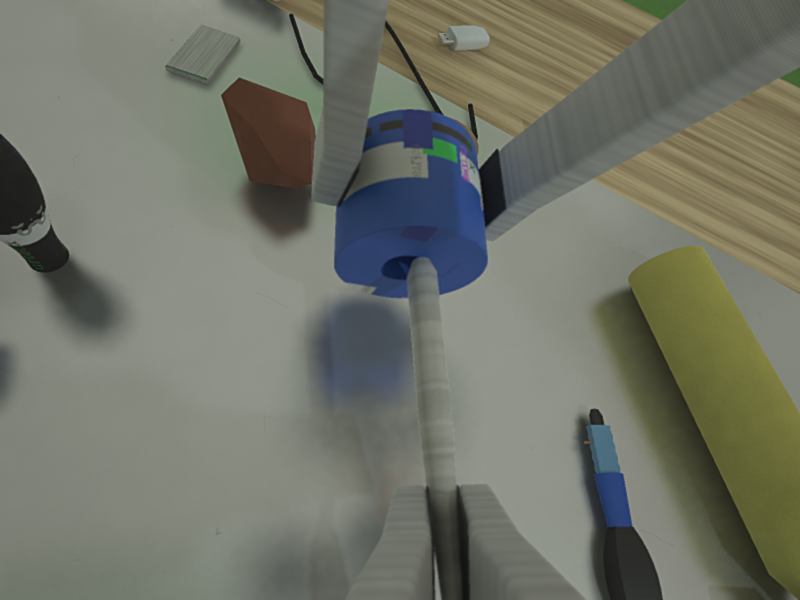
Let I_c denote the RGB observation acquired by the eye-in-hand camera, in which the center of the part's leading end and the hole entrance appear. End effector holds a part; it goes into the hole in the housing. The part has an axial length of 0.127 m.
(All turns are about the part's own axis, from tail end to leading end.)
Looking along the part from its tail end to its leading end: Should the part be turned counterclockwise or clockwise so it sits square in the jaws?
Counterclockwise
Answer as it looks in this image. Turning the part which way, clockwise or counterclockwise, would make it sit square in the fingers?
Counterclockwise
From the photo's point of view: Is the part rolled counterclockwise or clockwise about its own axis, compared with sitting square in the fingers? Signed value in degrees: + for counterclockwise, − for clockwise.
-18
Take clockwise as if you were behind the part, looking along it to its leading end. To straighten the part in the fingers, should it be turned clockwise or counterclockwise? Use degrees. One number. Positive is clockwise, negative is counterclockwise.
-18
